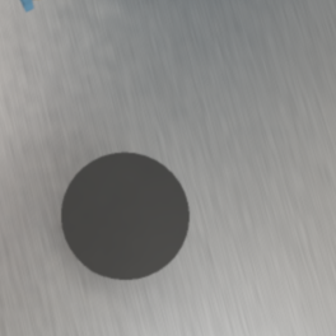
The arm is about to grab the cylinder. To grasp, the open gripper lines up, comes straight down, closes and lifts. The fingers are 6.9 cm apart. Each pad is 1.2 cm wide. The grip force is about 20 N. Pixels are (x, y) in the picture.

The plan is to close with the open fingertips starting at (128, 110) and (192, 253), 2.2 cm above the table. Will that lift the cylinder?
No.
